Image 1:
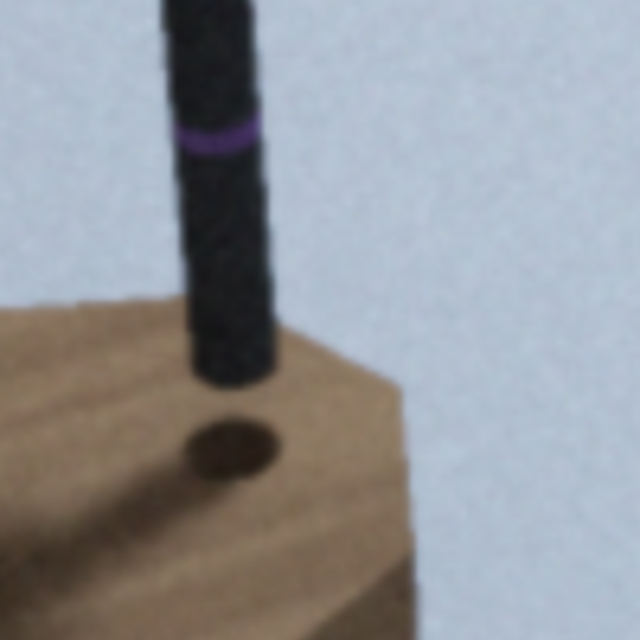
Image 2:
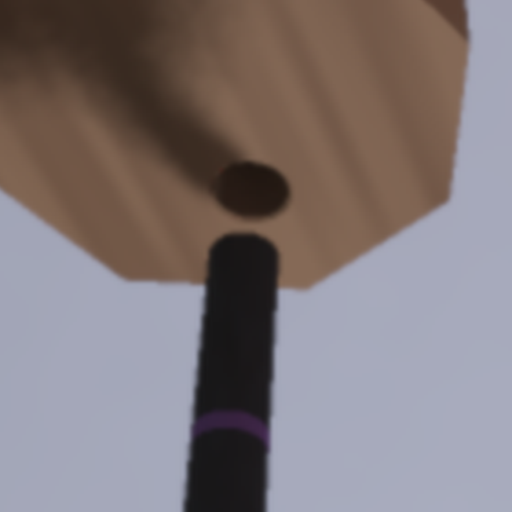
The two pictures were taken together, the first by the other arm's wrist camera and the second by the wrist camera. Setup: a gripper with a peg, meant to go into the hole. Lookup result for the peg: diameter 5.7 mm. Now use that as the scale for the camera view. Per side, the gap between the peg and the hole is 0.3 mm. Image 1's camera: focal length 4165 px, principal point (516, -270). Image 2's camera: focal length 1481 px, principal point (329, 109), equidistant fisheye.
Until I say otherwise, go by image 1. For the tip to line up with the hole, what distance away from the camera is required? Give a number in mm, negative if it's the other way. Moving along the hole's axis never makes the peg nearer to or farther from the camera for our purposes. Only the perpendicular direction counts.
0.1
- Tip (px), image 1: (235, 362)
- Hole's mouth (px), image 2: (250, 192)
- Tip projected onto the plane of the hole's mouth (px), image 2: (249, 198)
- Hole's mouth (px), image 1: (230, 447)
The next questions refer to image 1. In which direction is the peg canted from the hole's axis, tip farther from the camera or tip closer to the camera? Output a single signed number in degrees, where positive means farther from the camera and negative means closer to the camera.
-1
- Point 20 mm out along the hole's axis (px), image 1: (210, 195)
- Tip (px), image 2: (243, 257)
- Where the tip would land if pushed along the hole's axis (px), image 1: (241, 447)
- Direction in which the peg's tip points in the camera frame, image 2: [0.01, -0.63, 0.78]
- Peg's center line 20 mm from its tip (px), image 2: (228, 456)
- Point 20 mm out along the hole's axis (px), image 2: (233, 376)
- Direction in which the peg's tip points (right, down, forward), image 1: [0.03, 0.87, 0.48]
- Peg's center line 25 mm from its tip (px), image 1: (209, 32)
